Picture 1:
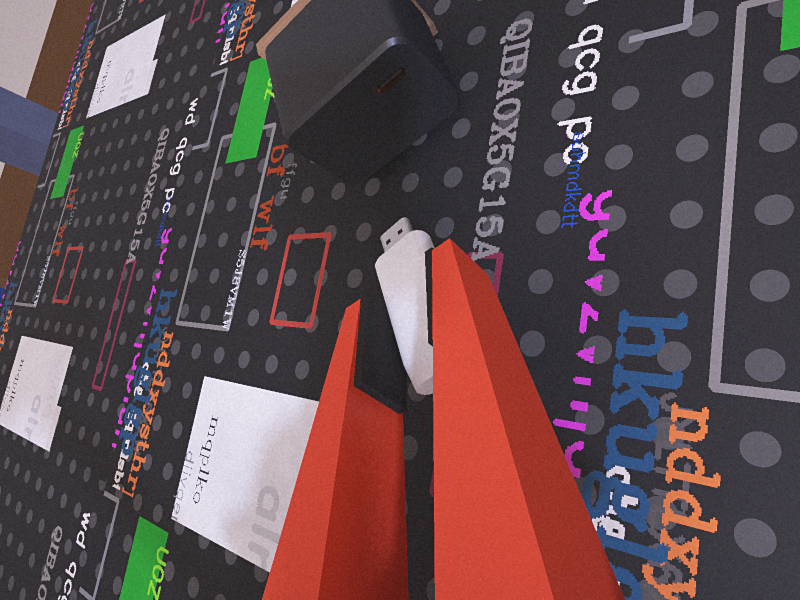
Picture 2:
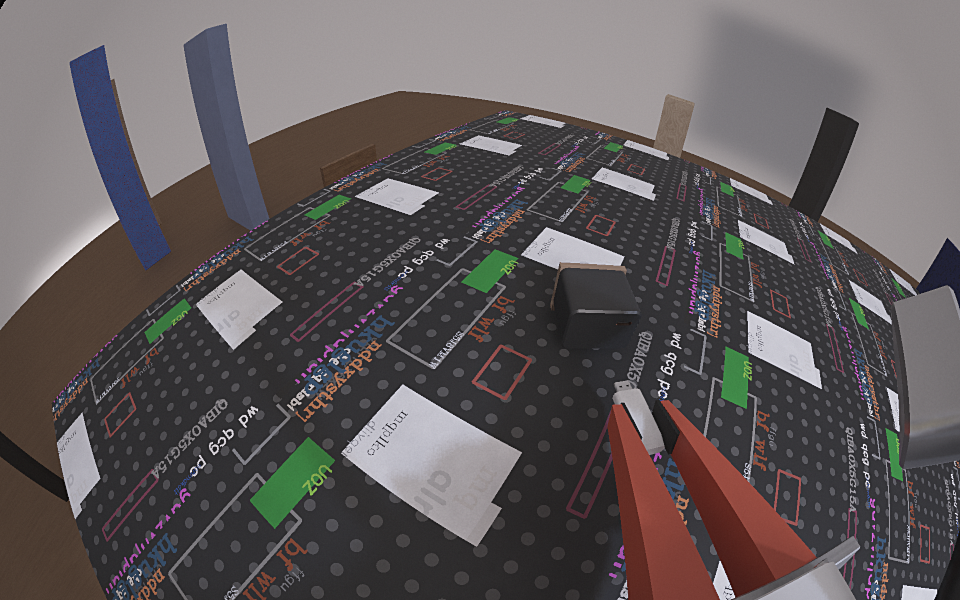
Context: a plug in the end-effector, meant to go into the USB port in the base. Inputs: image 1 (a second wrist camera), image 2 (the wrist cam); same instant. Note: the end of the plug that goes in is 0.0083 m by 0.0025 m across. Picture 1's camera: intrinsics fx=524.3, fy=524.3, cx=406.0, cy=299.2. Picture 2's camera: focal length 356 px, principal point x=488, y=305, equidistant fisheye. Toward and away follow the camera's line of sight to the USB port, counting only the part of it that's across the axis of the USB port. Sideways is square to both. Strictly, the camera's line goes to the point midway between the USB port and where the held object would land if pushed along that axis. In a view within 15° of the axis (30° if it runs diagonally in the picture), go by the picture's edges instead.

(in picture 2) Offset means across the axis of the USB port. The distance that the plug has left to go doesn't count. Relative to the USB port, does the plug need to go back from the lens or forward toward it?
Back from the lens, 5.9 mm.

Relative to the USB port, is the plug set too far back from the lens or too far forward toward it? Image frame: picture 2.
Too far forward toward the lens, 5.9 mm.

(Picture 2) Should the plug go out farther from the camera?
Yes

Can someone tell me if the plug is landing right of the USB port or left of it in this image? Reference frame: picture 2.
It's landing left of it.

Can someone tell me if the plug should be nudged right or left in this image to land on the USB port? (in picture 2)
It should be nudged right.

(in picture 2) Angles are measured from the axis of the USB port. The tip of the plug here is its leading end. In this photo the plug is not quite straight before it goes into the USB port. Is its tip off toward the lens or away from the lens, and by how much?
Away from the lens, 5°

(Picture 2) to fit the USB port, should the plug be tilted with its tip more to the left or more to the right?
right

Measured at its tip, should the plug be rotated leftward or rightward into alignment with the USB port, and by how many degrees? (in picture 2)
Rightward, 9°
